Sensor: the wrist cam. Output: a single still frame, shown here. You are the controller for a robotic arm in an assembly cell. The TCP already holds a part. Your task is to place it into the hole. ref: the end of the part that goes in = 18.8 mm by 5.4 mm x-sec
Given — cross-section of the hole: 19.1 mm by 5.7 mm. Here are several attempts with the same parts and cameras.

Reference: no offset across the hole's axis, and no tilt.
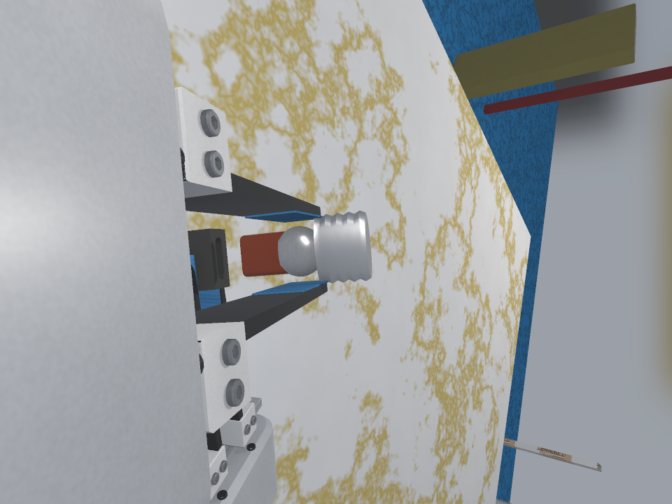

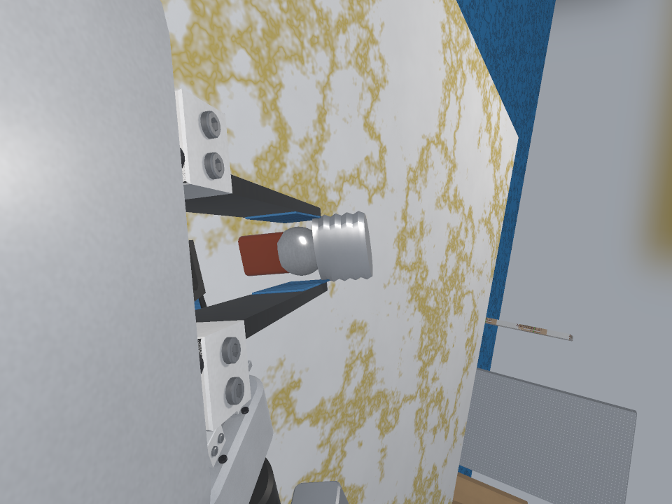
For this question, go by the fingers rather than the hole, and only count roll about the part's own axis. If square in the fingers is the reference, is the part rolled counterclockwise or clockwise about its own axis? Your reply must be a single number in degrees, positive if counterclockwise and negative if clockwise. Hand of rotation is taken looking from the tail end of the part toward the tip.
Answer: 15
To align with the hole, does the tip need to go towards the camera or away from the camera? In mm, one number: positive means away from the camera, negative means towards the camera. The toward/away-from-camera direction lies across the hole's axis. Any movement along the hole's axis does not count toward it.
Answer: 1.5
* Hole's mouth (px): (192, 271)
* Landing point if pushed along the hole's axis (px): (189, 260)
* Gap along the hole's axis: 27.3 mm

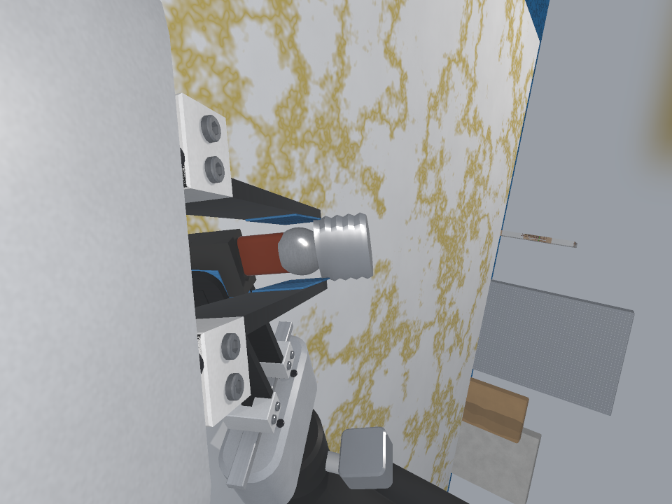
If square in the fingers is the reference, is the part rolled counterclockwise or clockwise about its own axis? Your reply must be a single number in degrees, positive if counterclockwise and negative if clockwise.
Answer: 21
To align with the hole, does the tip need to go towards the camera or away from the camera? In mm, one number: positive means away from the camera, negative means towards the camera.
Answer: 0.7
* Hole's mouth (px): (243, 262)
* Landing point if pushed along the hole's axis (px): (241, 256)
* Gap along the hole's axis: 0.5 mm

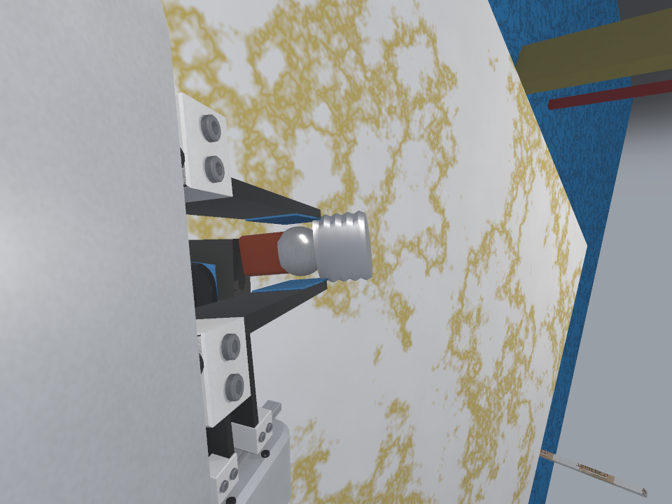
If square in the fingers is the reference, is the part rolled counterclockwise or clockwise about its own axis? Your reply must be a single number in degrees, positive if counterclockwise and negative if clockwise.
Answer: 9
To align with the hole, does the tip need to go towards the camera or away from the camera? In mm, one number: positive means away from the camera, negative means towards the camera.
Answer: 0.0
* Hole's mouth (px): (242, 268)
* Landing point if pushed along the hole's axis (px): (242, 256)
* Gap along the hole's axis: 0.8 mm

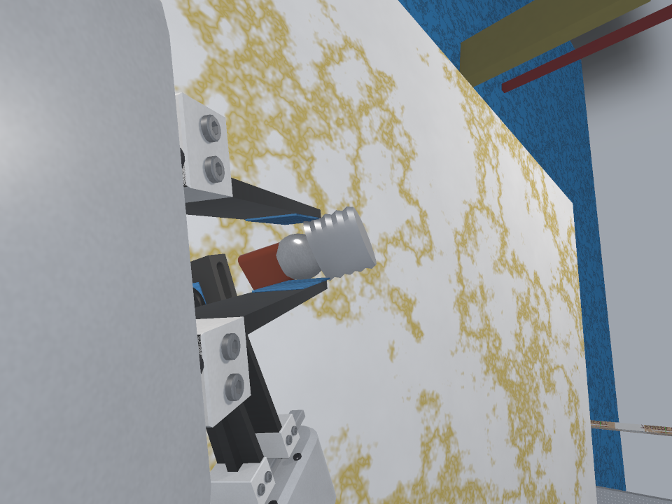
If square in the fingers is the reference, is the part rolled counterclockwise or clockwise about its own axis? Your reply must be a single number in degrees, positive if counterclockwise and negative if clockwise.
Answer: 27
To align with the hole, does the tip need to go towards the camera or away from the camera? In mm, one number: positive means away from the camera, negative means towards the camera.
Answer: 8.8
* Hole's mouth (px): (224, 280)
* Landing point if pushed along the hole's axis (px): (214, 284)
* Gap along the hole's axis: 18.9 mm

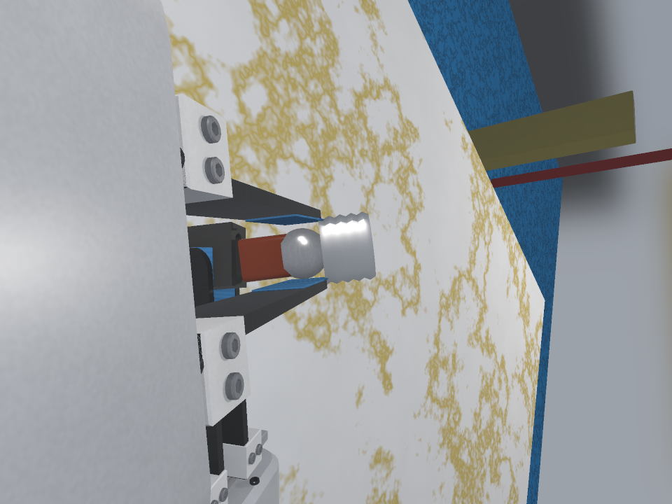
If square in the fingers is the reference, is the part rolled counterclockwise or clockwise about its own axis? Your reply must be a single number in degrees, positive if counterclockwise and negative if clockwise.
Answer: 0
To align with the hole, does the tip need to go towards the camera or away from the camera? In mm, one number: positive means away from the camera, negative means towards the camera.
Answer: 0.5
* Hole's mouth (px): (239, 255)
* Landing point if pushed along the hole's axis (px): (239, 261)
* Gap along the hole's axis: 1.0 mm

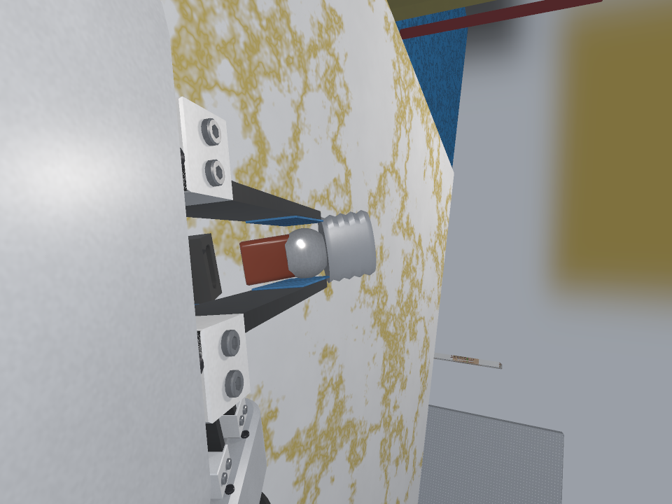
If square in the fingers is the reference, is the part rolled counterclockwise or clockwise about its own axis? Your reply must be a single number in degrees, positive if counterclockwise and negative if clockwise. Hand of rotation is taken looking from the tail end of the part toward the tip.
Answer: 6
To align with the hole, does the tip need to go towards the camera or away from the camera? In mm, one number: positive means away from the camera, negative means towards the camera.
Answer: 2.1
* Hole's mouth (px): (211, 266)
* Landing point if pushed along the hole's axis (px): (209, 268)
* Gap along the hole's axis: 14.1 mm
